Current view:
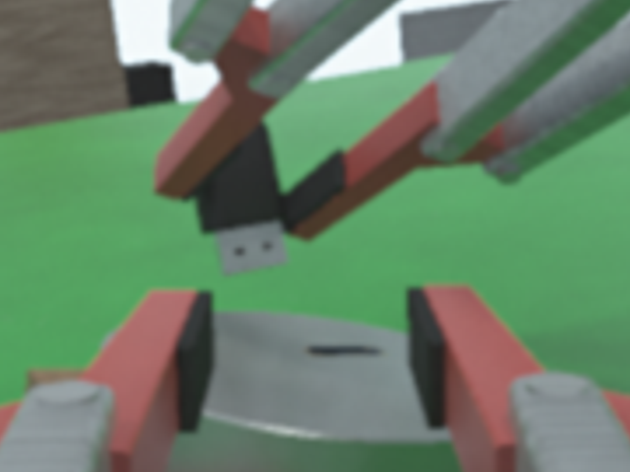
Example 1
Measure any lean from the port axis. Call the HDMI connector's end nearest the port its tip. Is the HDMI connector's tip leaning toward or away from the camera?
It's leaning toward the camera.
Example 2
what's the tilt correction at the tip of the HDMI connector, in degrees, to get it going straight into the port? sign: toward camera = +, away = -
-10.1°
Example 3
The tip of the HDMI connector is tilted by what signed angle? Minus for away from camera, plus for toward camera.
+10.1°
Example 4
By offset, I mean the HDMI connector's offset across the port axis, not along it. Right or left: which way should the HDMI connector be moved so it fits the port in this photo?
right
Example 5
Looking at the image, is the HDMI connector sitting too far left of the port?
Yes
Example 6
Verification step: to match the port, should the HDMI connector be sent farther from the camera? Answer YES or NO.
NO
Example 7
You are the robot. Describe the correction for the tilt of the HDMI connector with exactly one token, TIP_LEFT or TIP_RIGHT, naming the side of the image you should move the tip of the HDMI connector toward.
TIP_LEFT
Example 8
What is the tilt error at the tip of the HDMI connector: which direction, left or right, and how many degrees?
Right, 18.9°
